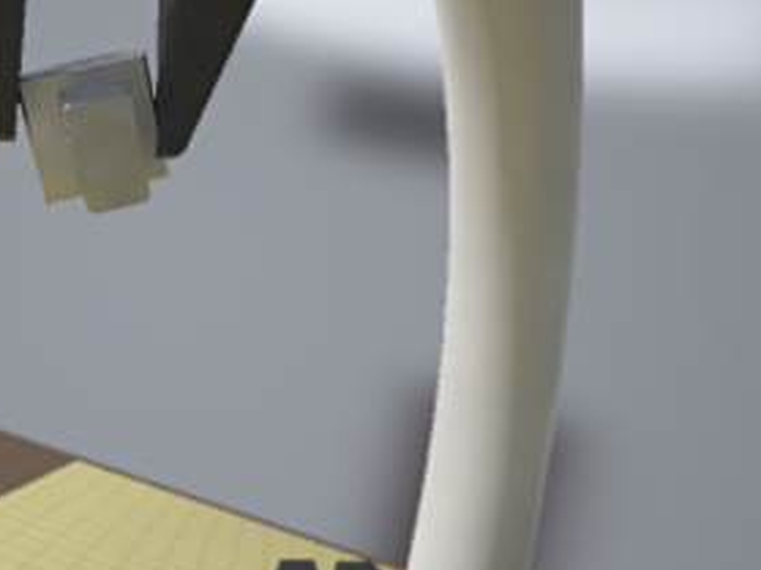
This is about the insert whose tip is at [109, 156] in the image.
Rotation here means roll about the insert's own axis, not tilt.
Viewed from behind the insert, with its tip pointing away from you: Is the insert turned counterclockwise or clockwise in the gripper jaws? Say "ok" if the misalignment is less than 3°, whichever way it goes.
clockwise
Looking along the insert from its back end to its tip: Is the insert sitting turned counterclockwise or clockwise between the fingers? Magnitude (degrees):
20° clockwise
